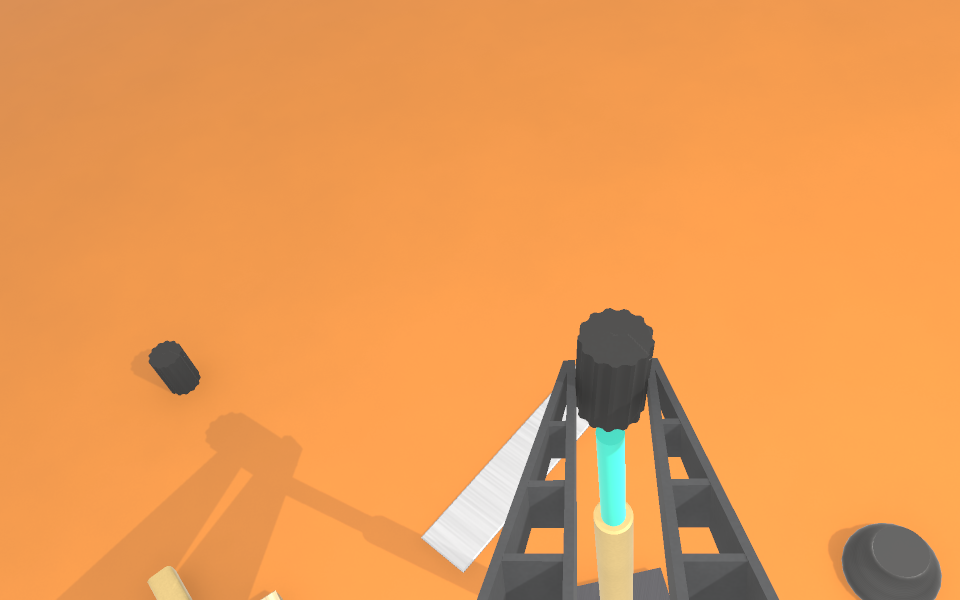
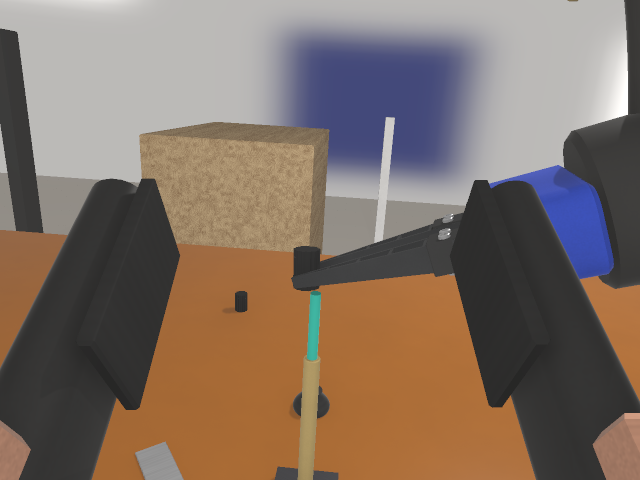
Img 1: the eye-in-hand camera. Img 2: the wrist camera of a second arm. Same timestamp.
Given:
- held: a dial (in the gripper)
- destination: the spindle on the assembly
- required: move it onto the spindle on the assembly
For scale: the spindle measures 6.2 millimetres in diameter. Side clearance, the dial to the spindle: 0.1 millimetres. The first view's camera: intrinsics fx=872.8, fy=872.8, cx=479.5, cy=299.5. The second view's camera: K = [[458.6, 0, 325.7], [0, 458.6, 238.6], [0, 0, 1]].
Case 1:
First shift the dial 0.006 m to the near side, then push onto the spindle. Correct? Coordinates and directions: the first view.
No. Swing the dial's upper end 5° left and 4° to the near side, pivoting on its leading end. Then make that move, and push it straight on.
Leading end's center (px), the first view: (609, 402)
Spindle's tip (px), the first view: (610, 432)
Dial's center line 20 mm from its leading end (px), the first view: (615, 344)
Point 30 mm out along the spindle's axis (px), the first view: (607, 352)
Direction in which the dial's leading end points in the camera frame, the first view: [0.05, 0.66, 0.75]
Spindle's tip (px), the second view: (315, 293)
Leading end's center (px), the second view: (306, 287)
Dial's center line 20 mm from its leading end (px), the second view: (306, 252)
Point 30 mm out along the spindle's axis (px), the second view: (318, 242)
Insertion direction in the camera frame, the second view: [-0.06, 0.95, 0.30]
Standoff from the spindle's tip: 0.003 m
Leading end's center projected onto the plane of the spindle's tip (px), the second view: (306, 291)
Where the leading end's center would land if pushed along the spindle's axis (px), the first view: (609, 408)

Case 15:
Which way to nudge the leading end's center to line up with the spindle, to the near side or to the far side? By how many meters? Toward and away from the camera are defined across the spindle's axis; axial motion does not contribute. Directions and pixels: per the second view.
Near side, 0.002 m

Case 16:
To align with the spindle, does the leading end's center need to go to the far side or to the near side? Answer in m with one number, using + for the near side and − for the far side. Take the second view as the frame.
0.002

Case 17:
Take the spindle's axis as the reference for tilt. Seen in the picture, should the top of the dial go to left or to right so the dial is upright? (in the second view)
right

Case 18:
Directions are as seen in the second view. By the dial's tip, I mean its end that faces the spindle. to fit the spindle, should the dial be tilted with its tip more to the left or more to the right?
left

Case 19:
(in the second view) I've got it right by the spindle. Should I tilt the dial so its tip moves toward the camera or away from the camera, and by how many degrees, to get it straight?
Tip away from the camera, 6°
